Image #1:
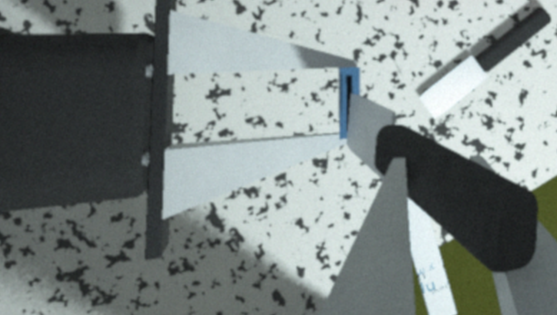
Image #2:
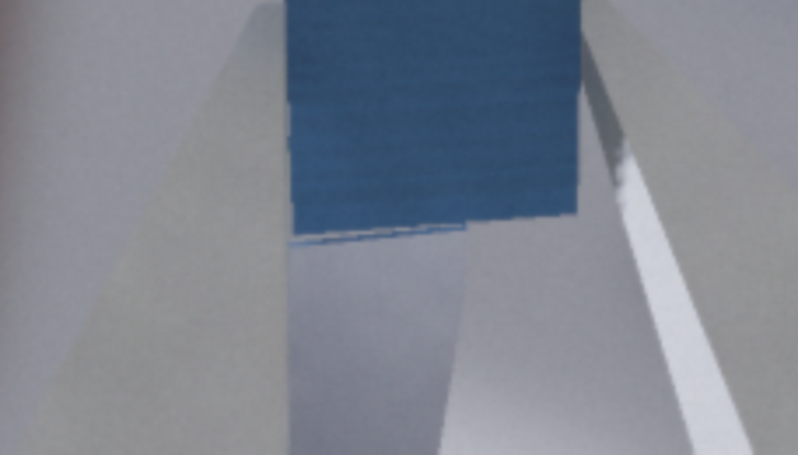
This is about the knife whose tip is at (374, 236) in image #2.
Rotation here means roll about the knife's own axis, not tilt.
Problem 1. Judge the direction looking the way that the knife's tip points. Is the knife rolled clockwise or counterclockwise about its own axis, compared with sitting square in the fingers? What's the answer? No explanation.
Clockwise

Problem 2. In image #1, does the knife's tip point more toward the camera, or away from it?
Away

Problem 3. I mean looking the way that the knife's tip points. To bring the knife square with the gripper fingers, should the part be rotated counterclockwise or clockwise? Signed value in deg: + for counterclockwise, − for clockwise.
6
